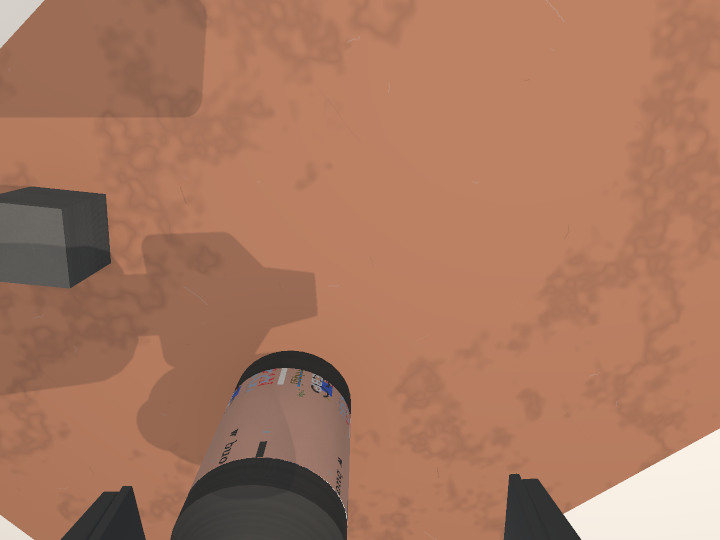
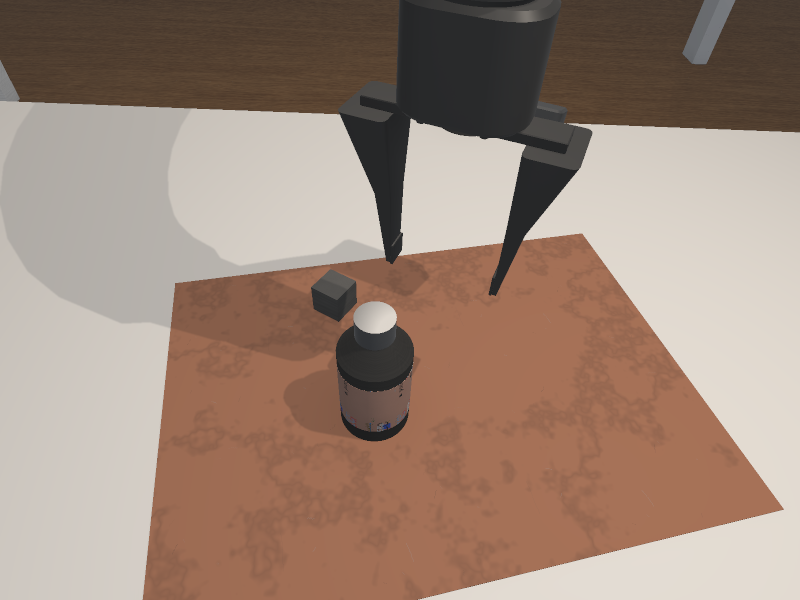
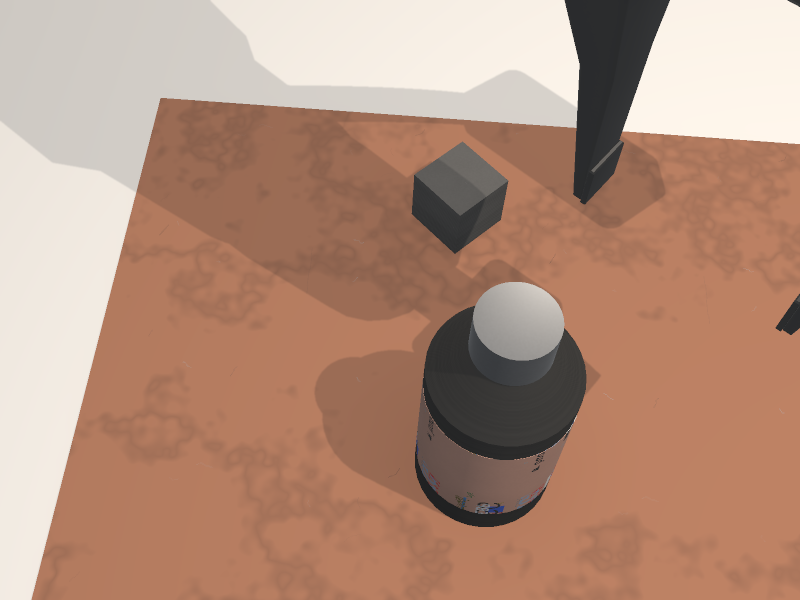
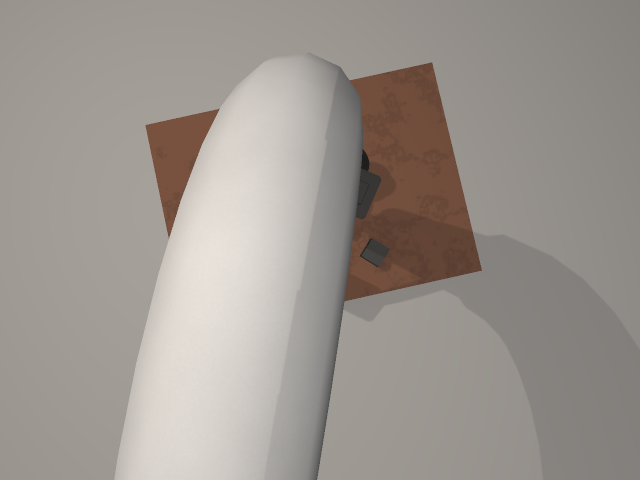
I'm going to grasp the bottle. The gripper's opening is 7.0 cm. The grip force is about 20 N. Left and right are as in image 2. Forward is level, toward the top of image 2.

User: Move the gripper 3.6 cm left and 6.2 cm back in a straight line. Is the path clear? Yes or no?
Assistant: Yes
